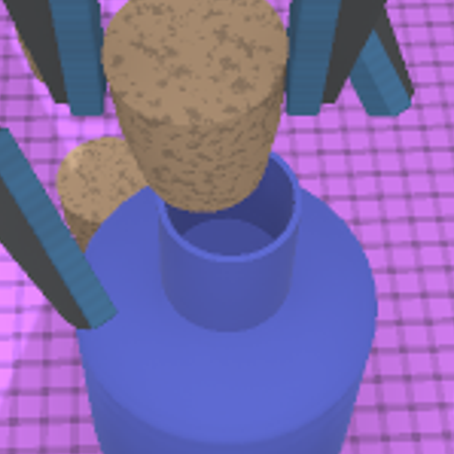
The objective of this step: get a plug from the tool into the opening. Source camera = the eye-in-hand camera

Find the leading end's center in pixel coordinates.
(204, 157)

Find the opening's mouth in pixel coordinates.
(229, 198)

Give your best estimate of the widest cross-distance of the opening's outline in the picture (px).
130 px

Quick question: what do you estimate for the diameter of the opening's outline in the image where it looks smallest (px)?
111 px

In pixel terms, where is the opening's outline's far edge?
(230, 143)

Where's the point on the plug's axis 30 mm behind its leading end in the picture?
(195, 57)

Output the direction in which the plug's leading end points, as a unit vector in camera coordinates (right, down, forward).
[0.05, 0.56, 0.82]

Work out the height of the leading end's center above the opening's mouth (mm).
40.4 mm

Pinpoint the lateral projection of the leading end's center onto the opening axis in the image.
(234, 85)

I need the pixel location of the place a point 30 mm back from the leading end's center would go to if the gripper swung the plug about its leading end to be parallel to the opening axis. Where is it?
(205, 54)

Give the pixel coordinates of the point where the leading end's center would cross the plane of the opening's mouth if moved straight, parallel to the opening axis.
(202, 264)

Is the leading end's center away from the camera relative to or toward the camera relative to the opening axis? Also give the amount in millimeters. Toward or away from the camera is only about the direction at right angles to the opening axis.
toward, 16.0 mm

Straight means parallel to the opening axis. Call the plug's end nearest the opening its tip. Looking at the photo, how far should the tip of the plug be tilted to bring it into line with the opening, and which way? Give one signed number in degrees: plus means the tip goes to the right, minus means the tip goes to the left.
-3°

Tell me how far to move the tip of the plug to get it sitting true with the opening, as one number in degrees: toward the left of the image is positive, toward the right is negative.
3°

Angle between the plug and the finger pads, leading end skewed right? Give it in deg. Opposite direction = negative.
3

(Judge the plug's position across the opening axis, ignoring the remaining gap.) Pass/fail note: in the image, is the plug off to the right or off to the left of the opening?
Off to the left

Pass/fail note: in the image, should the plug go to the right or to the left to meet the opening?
To the right
